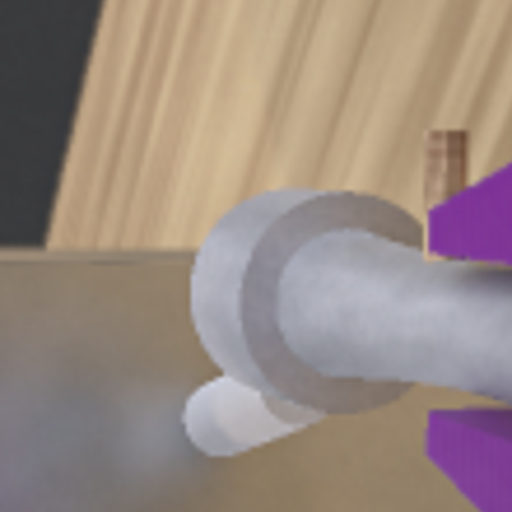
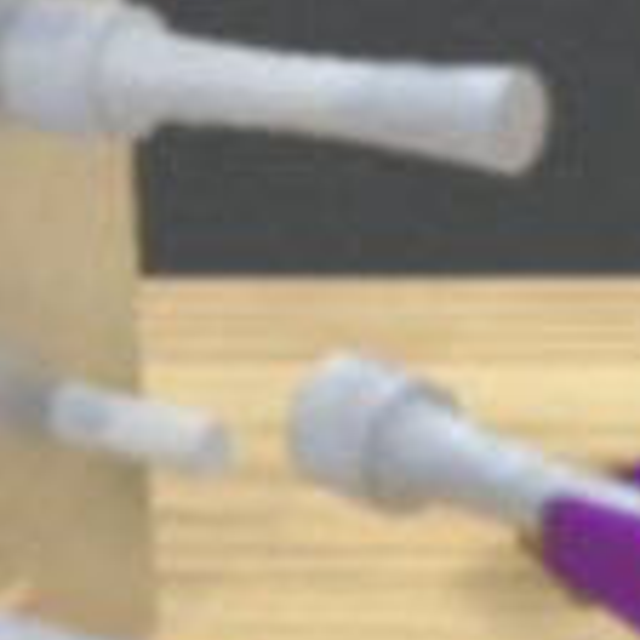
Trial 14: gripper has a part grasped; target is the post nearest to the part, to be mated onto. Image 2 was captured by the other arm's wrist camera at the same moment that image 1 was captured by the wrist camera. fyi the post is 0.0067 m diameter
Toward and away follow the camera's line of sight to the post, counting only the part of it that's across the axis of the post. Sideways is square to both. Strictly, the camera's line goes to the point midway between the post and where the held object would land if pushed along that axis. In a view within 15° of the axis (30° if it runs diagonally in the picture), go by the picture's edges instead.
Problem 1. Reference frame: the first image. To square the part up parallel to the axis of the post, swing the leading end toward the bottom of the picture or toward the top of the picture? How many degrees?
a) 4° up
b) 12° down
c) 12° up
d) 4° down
b

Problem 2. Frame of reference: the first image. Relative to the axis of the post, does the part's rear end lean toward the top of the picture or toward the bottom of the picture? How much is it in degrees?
down, 12°

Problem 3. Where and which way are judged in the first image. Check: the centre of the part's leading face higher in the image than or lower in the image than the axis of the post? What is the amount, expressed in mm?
higher, 6.6 mm

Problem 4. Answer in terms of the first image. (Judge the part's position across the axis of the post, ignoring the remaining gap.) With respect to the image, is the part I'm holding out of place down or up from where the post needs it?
up

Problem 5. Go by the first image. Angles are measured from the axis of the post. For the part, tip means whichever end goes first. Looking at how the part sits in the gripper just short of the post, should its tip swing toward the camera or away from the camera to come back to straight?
Its tip should swing 6° toward the camera.

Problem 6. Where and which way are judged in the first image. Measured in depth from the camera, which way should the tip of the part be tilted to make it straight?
Toward the camera

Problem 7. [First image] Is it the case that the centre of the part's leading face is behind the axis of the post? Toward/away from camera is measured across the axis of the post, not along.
no

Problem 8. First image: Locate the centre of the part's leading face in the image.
[289, 292]

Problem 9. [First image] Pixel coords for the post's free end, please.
[299, 384]

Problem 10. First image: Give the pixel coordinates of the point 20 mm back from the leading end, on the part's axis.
[382, 310]

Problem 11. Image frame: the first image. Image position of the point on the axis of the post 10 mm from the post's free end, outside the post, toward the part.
[339, 365]

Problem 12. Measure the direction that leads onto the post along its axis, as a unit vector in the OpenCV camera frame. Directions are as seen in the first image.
[-0.39, 0.22, 0.90]

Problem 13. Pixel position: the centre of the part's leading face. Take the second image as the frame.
[334, 419]

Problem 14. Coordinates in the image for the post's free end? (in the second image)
[213, 449]

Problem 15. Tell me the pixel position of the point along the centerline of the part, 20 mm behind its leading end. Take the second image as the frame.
[459, 466]

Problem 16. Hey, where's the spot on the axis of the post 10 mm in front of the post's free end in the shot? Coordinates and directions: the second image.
[283, 467]

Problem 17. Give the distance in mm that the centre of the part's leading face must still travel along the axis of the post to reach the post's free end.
13.6 mm

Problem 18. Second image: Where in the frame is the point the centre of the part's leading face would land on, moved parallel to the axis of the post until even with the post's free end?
[239, 397]

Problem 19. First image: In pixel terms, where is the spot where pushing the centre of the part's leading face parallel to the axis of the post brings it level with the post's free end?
[237, 322]
